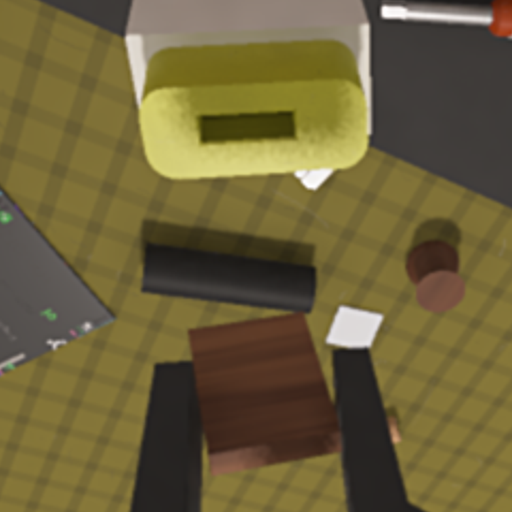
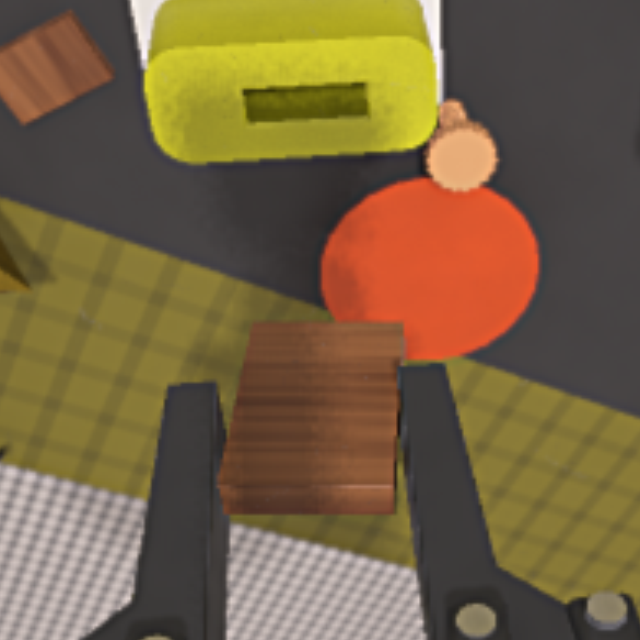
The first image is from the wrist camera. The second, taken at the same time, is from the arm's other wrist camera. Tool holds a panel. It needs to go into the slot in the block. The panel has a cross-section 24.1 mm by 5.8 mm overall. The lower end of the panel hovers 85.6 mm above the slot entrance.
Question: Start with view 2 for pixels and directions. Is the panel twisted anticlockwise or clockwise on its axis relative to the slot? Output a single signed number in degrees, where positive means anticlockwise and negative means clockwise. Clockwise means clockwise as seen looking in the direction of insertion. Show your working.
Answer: Across its leading end, its midline runs from (254, 335) to (404, 335)
Matched to the slot, that would run from (254, 335) to (404, 335)
So it's rolled about 0°
=> 0
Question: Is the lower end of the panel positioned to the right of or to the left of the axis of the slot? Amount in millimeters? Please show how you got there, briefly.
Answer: Leading end at (329, 335), slot at (306, 104)
Gap along the axis ≈ 85.6 mm
Pushed straight in, it lands at (312, 88)
Its miss has a component of 7.5 px to the right
Scale that way ≈ 4.7 px/mm
Offset = 7.5 / 4.7 = 1.6 mm
=> Right, 1.6 mm
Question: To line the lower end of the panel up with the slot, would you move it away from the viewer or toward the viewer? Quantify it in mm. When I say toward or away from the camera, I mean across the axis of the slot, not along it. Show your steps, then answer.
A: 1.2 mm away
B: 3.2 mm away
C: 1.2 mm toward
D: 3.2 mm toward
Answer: View 2: leading end at (329, 335), slot at (306, 104)
View 1: leading end at (247, 330), slot at (247, 127)
Let g be the gap along the axis, d the offset away from view 2's camera, and s the offset to the right in view 2
s ≈ 1.6 mm
In view 2 it looks 35.7 mm out along the axis: 0.45 g + 0.89 d - 0.01 s = 35.7
In view 1 it looks 40.6 mm out along the axis: 0.44 g - 0.9 d + 0.03 s = 40.6
Solving: g = 85.7 mm, d = -3.2 mm
=> B
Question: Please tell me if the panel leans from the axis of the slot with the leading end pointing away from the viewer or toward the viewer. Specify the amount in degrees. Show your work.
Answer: If it were straight, the panel would be seen about 38° from end-on
It's seen about 39° from end-on
Its back end leans 39 - 38 = 1° away from the viewer, so its leading end points toward the viewer
=> Toward, 1°
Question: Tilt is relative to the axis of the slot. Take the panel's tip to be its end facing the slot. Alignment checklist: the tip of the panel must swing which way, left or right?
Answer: left
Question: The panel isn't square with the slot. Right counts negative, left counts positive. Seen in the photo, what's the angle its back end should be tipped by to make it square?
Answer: -7°
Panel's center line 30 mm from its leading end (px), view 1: (270, 428)
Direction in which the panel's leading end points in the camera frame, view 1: [-0.25, -0.65, 0.72]
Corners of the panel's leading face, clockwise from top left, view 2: (252, 320), (403, 321), (405, 349), (256, 349)
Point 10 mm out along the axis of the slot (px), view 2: (307, 127)
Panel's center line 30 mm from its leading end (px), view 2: (311, 466)
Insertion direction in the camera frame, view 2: [-0.12, -0.67, 0.73]
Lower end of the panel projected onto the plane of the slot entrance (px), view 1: (242, 140)
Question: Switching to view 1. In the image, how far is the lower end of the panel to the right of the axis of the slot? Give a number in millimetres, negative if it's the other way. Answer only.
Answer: -1.4
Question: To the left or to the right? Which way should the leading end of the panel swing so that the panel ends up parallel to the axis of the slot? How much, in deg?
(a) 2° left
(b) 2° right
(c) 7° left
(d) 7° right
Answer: d
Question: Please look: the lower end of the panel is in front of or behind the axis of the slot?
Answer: Behind
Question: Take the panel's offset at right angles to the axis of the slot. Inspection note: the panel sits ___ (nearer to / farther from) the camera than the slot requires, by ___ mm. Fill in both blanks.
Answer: Farther from, 3.6 mm
